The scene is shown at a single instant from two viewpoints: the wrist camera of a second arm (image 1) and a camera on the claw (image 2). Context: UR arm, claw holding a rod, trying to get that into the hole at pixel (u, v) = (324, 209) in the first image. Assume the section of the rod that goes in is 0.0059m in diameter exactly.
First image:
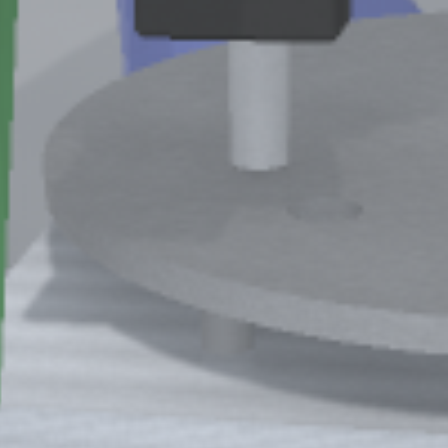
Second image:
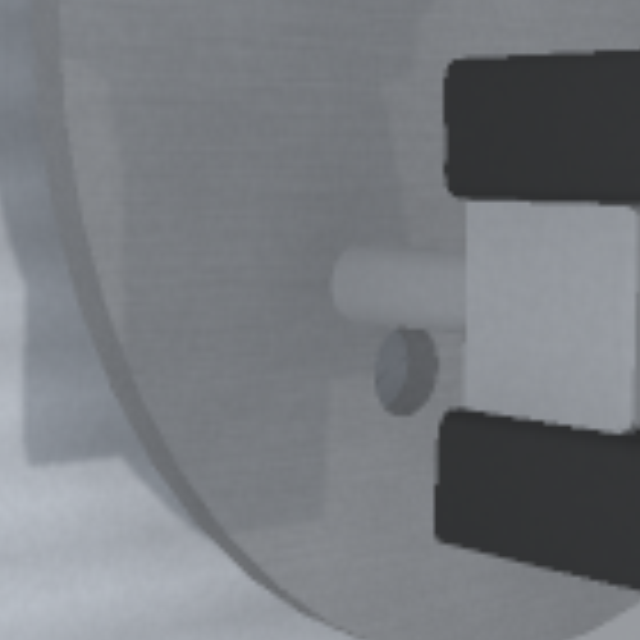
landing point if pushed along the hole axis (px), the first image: (261, 182)
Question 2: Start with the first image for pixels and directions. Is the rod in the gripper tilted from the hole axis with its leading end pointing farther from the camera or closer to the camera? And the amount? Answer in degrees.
0°
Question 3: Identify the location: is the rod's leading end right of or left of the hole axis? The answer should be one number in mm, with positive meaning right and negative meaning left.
-6.2
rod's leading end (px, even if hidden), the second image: (350, 281)
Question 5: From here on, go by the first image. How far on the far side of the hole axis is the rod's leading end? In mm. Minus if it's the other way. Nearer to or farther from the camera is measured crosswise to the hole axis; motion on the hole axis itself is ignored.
8.8
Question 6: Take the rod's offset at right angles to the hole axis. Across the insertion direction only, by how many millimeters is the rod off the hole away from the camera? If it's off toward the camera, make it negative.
+8.8 mm
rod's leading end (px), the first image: (260, 170)
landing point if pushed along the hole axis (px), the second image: (339, 280)
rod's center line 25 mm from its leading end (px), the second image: (606, 304)
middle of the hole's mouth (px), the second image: (406, 370)
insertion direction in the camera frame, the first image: [0.04, 0.93, 0.36]
